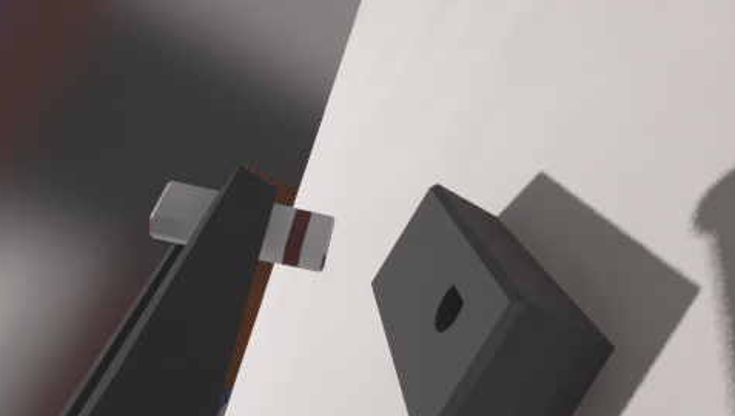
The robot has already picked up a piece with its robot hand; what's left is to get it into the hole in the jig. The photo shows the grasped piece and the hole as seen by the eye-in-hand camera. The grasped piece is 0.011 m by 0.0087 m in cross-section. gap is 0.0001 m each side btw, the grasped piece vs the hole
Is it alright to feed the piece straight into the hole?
Not yet. Tilt the piece's rear end 14 deg toward the top of the picture and 13 deg to the near side, pivoting on its leading end. Turn it 30 deg counterclockwise, as seen from its rear end. Shift the piece 0.0007 m to the near side. Then push it straight in.
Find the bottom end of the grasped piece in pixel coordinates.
[329, 244]
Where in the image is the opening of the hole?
[450, 306]
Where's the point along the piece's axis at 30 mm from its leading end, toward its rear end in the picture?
[171, 210]
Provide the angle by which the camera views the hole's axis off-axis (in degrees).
67 deg
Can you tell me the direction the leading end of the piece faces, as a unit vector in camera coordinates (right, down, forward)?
[0.96, 0.23, 0.13]
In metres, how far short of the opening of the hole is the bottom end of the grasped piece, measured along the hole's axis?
0.0280 m
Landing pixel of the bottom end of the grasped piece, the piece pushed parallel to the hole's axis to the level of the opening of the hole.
[449, 305]
